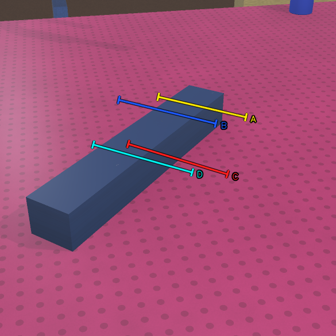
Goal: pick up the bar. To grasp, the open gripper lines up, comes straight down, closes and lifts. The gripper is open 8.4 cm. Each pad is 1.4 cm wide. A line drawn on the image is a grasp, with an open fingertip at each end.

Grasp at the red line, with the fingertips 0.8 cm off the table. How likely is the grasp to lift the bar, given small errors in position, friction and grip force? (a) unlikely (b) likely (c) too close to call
b
